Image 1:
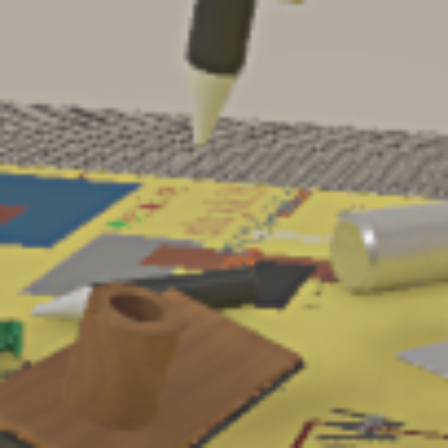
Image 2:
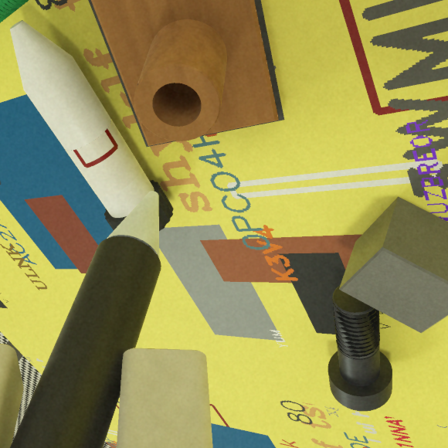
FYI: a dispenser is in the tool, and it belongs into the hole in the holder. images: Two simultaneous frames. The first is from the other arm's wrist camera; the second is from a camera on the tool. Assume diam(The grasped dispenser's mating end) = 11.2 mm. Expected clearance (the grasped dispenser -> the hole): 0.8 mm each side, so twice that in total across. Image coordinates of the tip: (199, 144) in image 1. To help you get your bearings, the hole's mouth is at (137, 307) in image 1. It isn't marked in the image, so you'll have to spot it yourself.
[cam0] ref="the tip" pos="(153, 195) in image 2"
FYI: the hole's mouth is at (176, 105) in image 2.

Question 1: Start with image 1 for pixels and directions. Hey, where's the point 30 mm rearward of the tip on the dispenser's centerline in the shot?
(225, 6)
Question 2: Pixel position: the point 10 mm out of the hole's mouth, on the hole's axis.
(149, 269)
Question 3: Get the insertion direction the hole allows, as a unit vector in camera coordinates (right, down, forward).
[-0.32, 0.82, 0.47]
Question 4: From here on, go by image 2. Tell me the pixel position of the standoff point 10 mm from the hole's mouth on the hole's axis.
(171, 126)
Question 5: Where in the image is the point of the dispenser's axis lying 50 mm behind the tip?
(68, 418)
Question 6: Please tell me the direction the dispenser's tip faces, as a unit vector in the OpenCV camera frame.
[0.27, -0.72, 0.64]
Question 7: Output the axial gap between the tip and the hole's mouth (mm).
40 mm
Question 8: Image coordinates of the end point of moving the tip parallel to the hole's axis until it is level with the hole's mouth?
(177, 93)
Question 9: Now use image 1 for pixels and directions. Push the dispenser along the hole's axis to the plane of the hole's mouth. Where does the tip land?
(149, 306)
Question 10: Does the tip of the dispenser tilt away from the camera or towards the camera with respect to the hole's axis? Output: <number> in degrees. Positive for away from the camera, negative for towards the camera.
-2
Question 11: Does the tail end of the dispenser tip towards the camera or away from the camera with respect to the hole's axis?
Away
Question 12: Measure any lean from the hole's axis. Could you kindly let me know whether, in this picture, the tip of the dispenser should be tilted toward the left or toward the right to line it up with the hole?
The tip should be tilted toward the left.
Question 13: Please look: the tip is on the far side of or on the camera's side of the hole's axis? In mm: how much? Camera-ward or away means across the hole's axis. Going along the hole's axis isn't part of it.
Far side, 3 mm
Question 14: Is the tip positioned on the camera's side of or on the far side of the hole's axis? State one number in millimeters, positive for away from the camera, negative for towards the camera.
+3
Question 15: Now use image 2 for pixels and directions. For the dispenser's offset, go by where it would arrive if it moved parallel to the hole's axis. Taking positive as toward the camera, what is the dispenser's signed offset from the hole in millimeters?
+3 mm
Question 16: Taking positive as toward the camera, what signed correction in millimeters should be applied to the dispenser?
-3 mm
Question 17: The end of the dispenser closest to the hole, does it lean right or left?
It leans right.
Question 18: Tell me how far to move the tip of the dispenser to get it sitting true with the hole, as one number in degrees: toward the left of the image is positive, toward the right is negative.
5°
